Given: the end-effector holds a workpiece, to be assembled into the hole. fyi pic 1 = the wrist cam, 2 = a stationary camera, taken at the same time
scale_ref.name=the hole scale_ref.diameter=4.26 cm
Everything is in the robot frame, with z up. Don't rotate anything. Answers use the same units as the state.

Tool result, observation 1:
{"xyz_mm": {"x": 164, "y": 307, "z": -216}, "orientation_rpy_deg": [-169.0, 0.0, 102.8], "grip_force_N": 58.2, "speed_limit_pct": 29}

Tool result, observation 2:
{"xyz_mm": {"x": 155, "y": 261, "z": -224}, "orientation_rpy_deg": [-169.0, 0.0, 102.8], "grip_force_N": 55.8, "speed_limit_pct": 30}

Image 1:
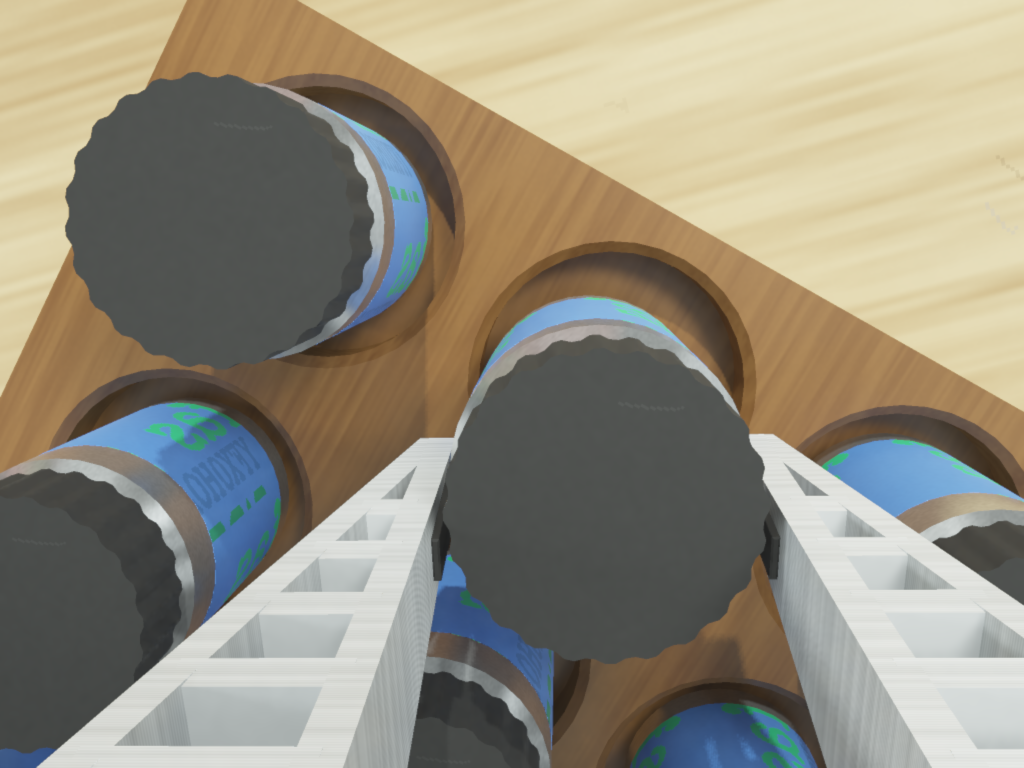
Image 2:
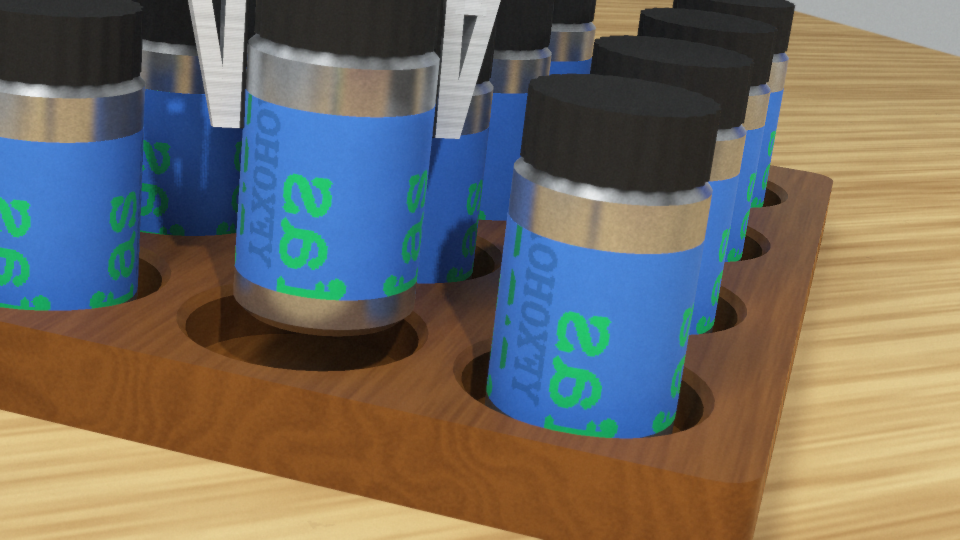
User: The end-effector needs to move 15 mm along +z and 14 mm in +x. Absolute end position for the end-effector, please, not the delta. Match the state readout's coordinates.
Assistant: {"x": 169, "y": 261, "z": -209}

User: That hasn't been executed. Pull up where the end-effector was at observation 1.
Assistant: {"x": 164, "y": 307, "z": -216}
